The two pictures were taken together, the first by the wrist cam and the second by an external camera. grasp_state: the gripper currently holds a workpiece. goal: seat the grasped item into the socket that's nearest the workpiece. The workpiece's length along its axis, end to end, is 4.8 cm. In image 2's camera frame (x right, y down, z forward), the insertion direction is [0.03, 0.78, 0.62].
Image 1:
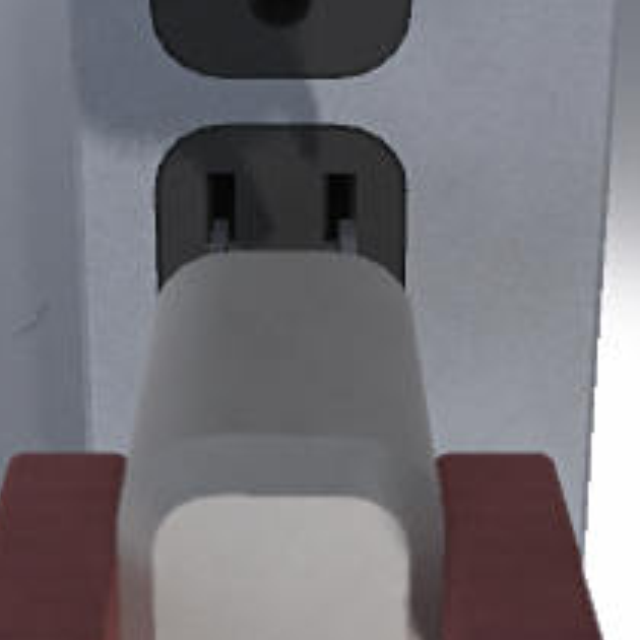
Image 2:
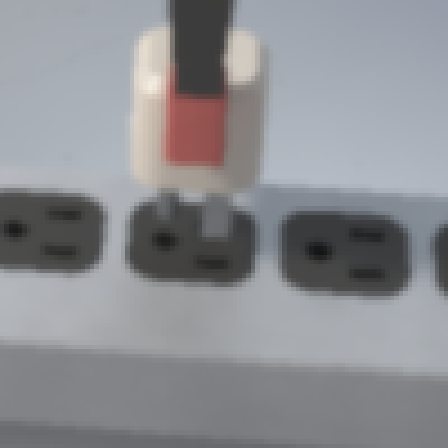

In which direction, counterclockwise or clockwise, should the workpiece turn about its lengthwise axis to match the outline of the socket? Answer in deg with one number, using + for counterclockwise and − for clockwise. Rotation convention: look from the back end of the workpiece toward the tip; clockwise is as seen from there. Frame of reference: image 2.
0
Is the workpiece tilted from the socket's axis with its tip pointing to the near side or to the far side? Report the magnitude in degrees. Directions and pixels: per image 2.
0 deg
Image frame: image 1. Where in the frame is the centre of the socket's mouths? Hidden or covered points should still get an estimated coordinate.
(280, 250)
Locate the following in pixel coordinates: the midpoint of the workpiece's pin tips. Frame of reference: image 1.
(283, 291)
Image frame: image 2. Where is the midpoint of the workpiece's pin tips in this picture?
(193, 215)
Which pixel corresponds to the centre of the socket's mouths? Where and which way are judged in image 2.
(191, 241)
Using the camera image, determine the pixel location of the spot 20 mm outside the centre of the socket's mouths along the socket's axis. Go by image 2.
(195, 177)
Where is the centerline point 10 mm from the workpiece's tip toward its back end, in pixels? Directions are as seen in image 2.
(195, 183)
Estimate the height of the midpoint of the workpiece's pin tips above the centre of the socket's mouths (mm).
8.6
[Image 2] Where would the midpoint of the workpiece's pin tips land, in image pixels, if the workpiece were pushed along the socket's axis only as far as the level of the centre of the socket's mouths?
(191, 242)
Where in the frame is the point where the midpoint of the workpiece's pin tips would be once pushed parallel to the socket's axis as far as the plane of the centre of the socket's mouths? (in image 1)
(284, 250)
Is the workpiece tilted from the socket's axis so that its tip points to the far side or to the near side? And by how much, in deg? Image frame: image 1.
0 deg
